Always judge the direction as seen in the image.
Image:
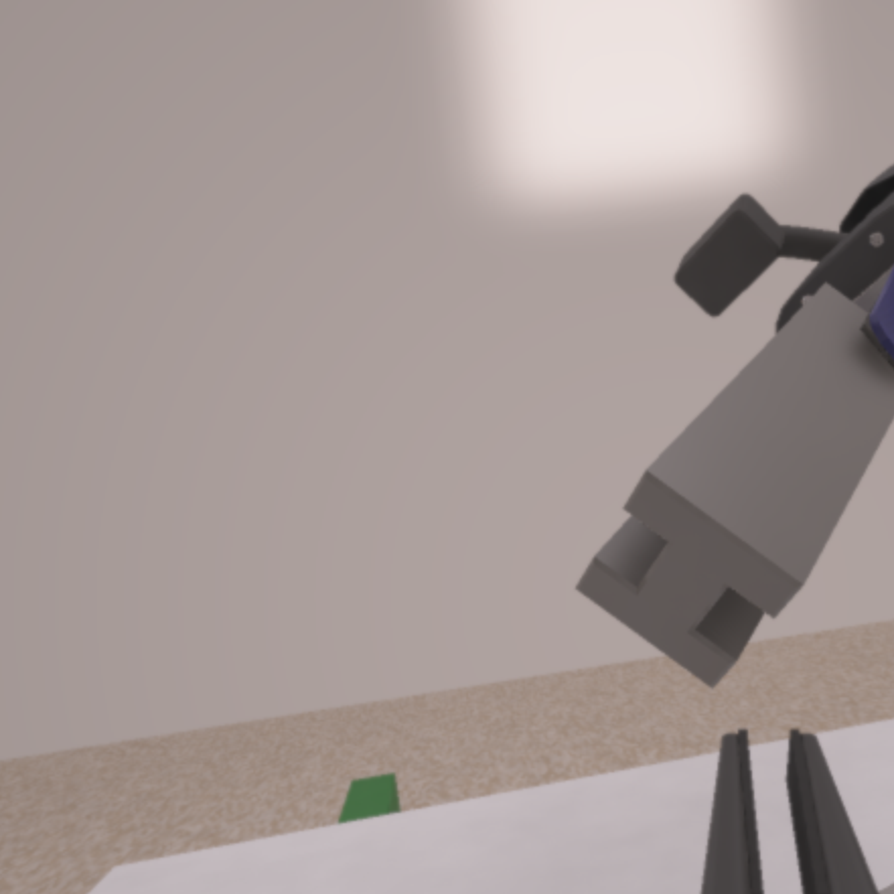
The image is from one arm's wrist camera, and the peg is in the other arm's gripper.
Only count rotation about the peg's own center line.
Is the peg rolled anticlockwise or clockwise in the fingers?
anticlockwise
